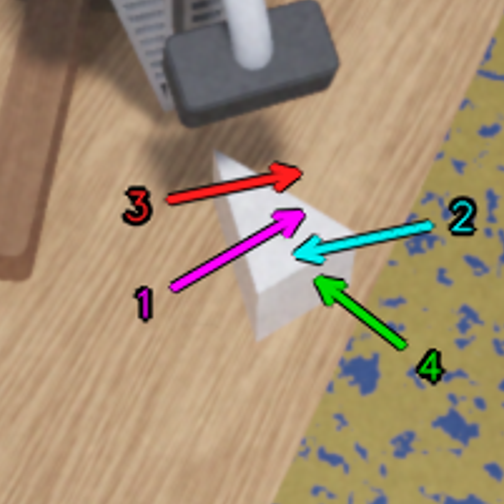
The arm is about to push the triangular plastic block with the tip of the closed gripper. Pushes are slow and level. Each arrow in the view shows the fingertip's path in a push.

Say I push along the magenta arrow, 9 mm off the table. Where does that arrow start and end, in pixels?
From (174, 287) to (299, 214)

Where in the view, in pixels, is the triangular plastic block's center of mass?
(274, 250)

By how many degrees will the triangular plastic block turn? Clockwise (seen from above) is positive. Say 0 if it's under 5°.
52
